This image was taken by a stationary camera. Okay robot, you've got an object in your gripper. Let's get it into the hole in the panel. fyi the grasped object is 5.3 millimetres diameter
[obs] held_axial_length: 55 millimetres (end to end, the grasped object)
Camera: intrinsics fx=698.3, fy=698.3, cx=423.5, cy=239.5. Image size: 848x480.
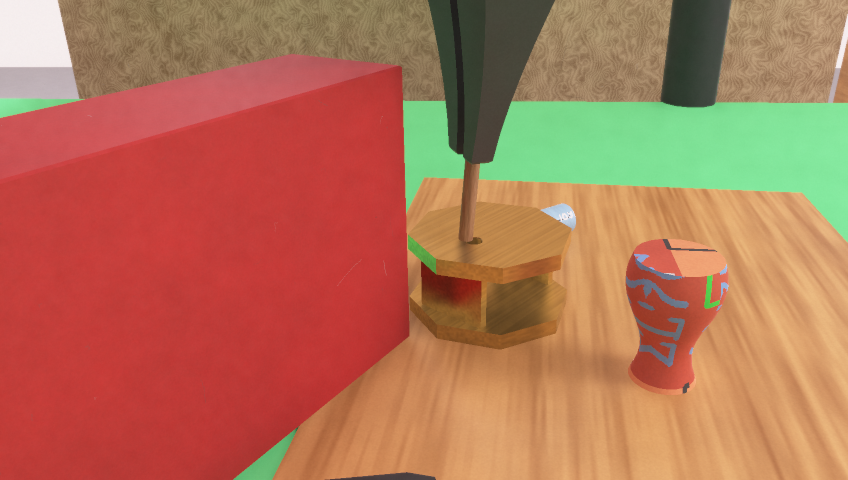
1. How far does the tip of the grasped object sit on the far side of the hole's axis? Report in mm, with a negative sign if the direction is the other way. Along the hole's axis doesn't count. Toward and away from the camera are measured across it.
1
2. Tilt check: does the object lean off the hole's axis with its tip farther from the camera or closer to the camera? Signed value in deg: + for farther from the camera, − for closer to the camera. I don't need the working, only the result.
1
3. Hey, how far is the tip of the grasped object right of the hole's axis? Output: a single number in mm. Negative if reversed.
-3
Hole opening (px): [473, 240]
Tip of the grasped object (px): [465, 238]
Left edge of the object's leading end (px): [458, 238]
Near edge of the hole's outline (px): [473, 244]
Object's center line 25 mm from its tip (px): [471, 173]
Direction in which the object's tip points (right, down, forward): [-0.06, 0.90, 0.43]
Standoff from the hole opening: 0 mm
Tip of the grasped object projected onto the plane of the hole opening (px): [465, 239]
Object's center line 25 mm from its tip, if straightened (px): [466, 172]
